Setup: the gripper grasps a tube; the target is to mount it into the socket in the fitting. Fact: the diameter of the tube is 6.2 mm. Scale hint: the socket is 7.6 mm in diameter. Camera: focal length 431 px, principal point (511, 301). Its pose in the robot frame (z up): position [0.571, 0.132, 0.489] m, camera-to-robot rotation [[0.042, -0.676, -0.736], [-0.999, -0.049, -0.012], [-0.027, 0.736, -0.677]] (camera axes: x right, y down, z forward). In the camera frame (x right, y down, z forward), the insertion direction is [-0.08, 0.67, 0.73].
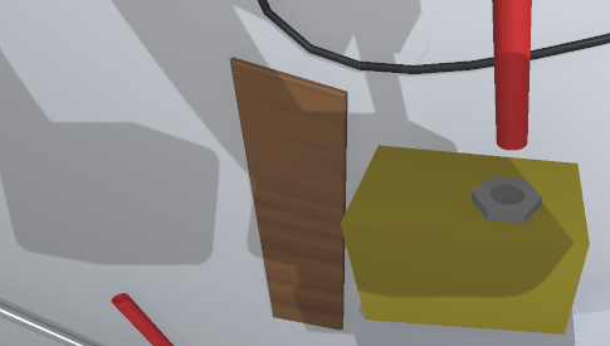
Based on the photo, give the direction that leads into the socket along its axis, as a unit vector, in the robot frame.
[-1.00, 0.04, 0.00]
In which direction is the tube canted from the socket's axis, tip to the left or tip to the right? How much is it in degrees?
Right, 5 deg
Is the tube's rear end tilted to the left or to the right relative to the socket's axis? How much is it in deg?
Left, 5 deg
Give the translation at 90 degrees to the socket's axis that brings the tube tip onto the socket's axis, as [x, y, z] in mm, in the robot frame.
[0.0, 0.0, 0.5]
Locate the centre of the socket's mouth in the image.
(507, 194)
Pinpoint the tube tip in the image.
(512, 142)
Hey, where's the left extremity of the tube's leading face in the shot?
(496, 141)
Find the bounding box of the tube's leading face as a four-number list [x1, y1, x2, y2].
[496, 134, 527, 150]
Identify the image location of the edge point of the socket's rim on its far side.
(508, 184)
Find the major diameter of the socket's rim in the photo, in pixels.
35 px
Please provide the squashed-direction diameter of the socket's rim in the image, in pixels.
20 px
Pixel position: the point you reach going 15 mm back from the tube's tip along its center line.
(511, 60)
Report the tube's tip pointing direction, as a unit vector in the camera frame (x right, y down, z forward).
[0.00, 0.64, 0.77]
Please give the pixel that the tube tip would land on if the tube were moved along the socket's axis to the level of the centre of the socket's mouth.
(507, 192)
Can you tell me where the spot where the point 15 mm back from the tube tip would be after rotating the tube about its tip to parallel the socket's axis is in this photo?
(519, 59)
